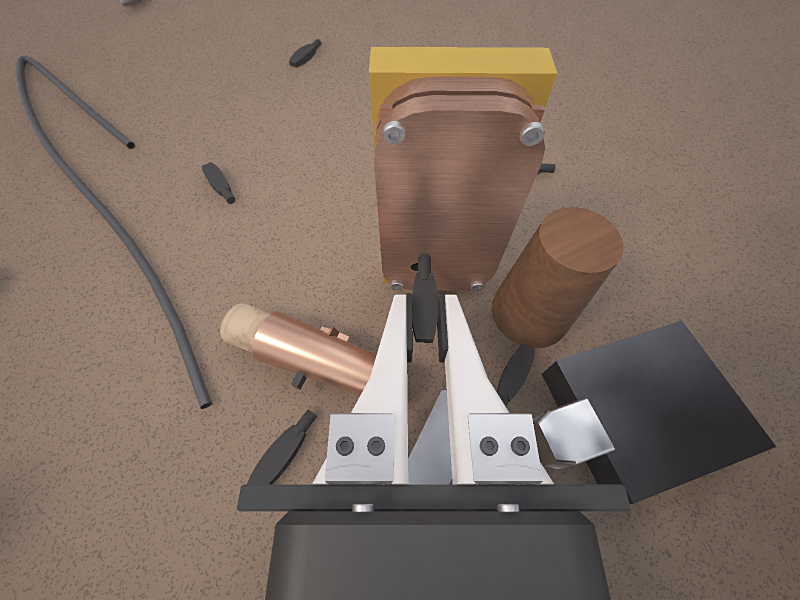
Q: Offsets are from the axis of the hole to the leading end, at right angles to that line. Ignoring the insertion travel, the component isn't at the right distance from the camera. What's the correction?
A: Move it farther from the camera.
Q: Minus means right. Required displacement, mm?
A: 2.6 mm
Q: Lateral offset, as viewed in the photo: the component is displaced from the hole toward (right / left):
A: Right
